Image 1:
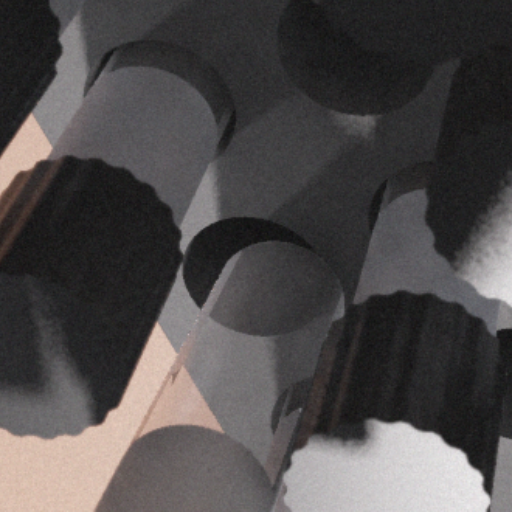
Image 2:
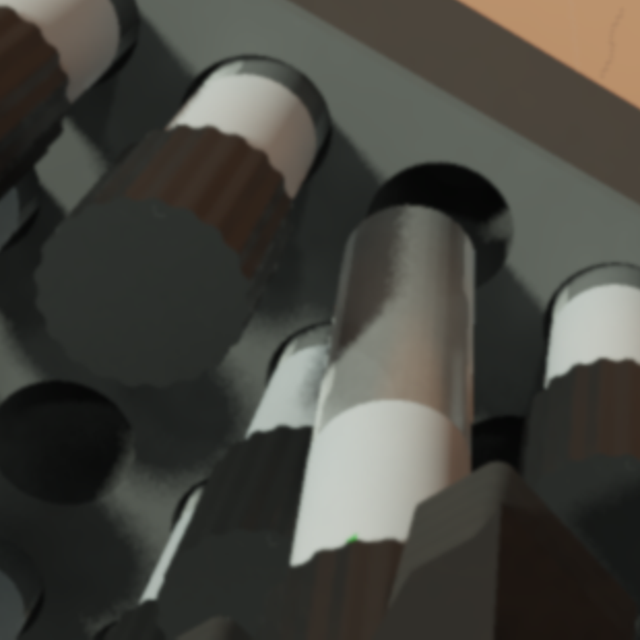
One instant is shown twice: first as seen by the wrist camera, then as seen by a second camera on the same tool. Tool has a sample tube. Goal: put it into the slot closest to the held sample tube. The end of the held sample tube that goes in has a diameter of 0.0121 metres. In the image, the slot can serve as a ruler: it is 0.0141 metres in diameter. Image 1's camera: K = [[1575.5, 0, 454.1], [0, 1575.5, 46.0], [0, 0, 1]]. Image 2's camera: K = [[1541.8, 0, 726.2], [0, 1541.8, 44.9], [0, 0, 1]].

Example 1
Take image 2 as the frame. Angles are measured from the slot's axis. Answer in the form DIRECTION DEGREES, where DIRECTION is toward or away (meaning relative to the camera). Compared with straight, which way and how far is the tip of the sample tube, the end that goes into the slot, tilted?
toward 5

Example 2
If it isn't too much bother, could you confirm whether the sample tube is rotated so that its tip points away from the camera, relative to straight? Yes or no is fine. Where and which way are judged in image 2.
No

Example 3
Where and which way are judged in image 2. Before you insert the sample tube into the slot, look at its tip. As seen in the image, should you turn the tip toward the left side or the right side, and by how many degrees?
The right side, 7 degrees

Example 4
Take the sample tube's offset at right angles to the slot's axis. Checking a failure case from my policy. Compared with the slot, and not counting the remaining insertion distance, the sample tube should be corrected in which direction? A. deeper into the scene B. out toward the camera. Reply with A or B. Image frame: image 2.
B

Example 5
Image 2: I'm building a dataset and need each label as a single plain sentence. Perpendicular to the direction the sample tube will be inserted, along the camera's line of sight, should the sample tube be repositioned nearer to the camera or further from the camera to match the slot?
It should be repositioned nearer to the camera.

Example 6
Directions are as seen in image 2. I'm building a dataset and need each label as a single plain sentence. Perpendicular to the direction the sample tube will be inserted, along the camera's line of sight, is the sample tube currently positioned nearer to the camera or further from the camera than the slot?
It is positioned further from the camera.

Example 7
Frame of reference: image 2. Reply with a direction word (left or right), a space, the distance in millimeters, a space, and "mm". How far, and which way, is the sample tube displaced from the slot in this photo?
left 2.0 mm

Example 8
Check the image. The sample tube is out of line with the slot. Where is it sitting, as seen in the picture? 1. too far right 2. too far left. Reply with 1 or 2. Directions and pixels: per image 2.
2
